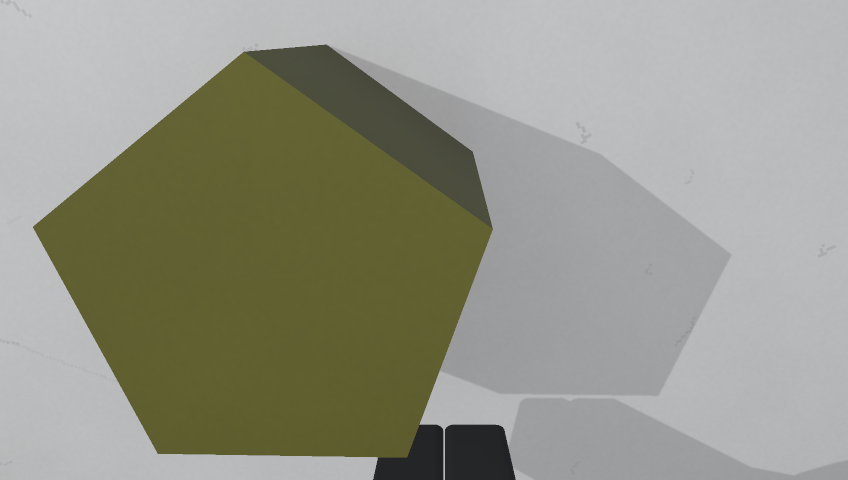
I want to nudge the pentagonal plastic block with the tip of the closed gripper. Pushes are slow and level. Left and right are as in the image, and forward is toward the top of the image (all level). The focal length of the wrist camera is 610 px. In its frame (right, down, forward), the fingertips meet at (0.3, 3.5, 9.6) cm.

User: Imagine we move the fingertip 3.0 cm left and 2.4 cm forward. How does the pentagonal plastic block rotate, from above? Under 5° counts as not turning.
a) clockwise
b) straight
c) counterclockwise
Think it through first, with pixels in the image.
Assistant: The push goes from (444, 463) to (239, 323).
In the image, it goes mostly left.
The center of mass is at (308, 234).
The push's line passes below the center of mass.
Pushing left, below the center of mass, turns it clockwise.
Answer: a
